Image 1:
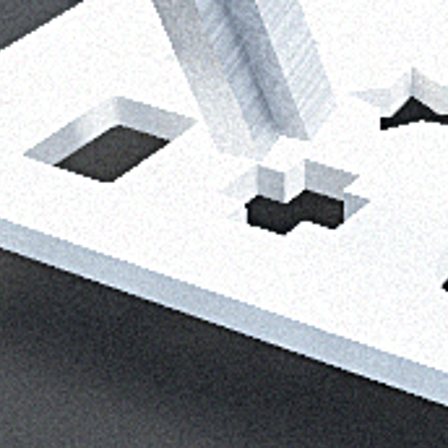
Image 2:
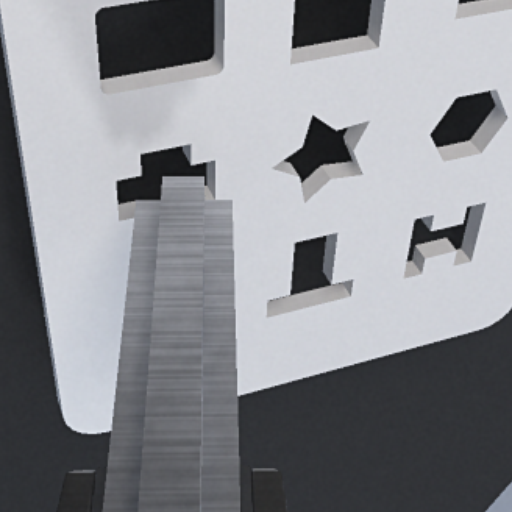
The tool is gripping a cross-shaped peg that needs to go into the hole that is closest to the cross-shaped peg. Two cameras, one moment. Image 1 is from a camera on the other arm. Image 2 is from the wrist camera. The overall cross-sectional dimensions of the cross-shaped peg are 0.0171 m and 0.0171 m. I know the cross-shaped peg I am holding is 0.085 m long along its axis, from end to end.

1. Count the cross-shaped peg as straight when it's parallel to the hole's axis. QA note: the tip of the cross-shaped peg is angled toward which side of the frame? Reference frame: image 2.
Right
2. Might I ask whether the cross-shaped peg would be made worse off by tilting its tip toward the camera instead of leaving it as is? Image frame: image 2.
No
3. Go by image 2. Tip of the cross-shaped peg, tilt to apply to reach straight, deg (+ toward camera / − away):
12.6°
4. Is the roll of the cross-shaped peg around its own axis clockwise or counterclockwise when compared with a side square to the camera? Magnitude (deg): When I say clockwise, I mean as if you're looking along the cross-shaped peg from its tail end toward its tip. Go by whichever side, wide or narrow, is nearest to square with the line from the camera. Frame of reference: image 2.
Counterclockwise, 3.5°
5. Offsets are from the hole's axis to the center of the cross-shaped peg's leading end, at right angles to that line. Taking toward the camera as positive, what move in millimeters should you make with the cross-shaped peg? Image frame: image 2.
-2.9 mm
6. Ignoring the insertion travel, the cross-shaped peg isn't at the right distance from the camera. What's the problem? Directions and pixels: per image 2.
It's too close to the camera.
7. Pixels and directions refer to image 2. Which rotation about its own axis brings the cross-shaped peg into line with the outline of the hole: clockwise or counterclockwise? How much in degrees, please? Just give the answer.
0.0°
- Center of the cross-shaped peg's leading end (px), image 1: (272, 112)
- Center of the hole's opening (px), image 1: (294, 196)
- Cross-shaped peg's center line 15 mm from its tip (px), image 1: (236, 25)
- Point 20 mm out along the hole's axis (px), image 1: (290, 59)
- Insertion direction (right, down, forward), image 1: [0.01, 0.73, 0.68]
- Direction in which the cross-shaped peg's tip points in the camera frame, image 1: [0.27, 0.53, 0.80]
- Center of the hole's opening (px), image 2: (167, 190)
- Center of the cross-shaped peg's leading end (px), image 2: (184, 217)
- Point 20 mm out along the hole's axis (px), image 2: (201, 257)
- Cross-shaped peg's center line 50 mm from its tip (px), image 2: (177, 416)
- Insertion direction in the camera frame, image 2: [-0.35, -0.66, 0.67]
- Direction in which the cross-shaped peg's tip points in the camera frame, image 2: [-0.01, -0.62, 0.78]
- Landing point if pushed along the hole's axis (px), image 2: (165, 178)
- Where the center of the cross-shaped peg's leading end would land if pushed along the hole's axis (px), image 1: (275, 191)
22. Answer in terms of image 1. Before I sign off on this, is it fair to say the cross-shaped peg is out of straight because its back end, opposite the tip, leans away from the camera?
No
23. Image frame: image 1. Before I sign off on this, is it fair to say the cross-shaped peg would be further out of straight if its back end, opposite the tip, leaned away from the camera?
No
